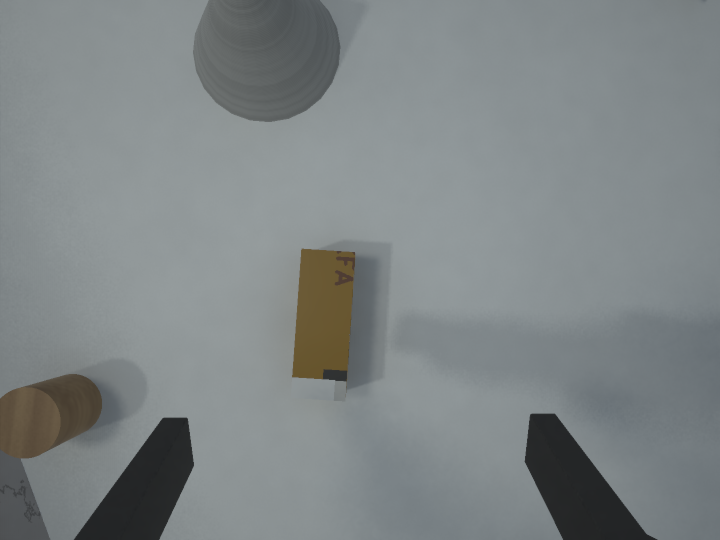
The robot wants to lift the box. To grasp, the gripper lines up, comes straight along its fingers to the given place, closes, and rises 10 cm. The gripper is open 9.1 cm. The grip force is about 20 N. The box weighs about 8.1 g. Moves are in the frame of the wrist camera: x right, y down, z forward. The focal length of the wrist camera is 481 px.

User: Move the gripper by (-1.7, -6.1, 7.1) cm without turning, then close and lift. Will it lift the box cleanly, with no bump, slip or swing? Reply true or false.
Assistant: false

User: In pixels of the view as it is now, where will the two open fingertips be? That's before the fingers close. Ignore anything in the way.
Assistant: (210, 234) and (428, 232)
